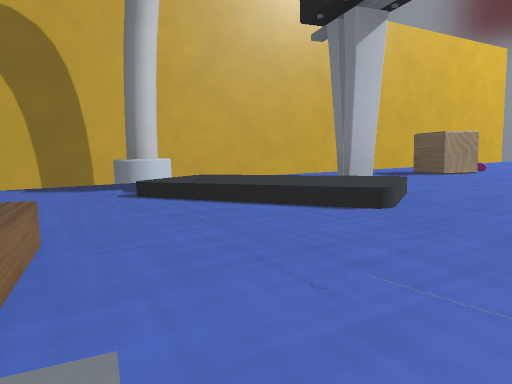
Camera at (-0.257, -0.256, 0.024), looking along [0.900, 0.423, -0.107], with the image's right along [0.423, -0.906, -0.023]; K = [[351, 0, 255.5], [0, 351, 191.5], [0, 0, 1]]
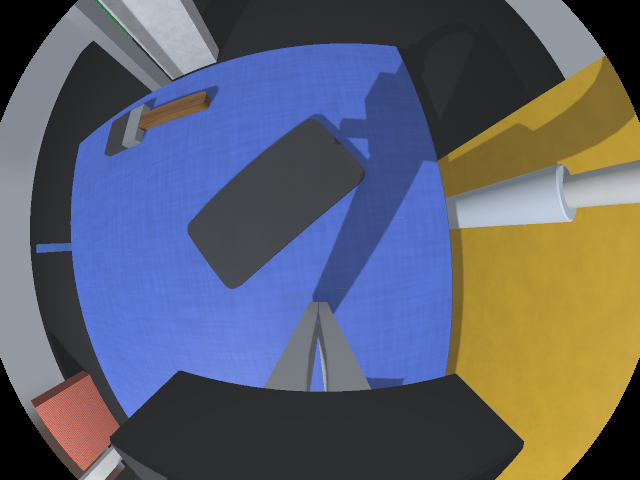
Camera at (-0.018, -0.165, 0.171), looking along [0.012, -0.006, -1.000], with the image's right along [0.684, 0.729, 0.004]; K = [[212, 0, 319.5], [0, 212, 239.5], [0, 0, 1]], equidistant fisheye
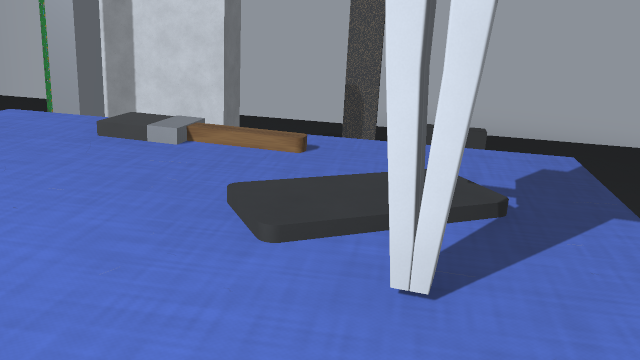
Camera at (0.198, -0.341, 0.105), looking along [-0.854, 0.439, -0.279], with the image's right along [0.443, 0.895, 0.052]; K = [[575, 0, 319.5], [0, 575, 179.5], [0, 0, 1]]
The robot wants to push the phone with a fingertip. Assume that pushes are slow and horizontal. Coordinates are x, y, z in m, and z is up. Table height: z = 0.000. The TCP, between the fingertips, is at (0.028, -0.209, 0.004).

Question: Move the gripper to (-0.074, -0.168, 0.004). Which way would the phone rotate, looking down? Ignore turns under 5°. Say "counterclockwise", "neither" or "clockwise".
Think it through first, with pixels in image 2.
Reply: The push goes from (318, 314) to (268, 189).
In image 2, it goes mostly up.
The center of mass is at (270, 201).
The push's line passes through the center of mass.
Pushing up, through the center of mass, slides it with almost no turn.
Answer: neither
